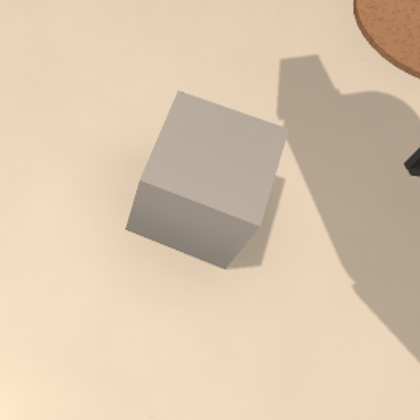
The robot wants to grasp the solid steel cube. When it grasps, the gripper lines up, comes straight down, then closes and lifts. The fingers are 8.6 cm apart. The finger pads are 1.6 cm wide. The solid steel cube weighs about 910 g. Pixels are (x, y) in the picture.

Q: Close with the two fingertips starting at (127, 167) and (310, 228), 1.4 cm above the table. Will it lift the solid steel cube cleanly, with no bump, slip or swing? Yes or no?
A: Yes
